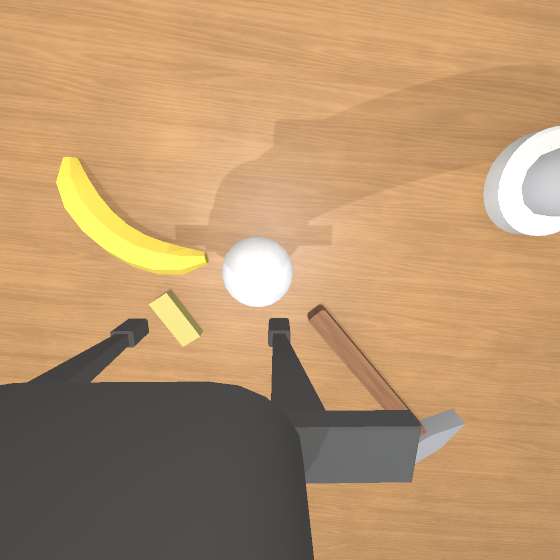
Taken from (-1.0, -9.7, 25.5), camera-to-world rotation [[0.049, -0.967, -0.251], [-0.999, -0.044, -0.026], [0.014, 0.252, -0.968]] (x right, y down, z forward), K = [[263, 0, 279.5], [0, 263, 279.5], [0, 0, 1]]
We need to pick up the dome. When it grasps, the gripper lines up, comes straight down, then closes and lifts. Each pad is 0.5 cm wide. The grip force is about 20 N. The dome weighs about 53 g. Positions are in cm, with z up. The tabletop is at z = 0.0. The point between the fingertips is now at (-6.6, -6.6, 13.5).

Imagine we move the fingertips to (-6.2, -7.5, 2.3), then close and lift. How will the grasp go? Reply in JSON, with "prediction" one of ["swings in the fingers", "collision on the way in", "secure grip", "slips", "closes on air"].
{"prediction": "collision on the way in"}
